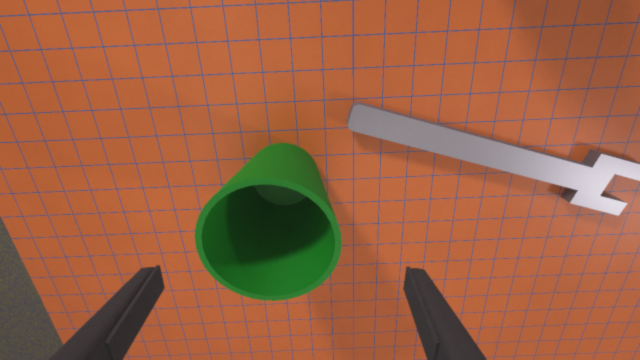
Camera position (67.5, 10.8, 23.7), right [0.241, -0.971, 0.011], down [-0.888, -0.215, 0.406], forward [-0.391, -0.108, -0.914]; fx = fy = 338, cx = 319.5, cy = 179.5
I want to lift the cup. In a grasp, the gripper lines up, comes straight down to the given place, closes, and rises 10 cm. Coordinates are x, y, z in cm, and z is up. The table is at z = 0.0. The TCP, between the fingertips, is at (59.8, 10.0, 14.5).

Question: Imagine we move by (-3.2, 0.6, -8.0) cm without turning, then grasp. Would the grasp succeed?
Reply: Yes

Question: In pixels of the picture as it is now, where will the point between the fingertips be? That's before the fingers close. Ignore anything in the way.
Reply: (275, 226)

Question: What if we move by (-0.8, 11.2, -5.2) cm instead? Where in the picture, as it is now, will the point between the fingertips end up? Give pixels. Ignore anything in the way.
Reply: (47, 168)

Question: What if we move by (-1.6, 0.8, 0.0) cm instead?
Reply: (253, 306)
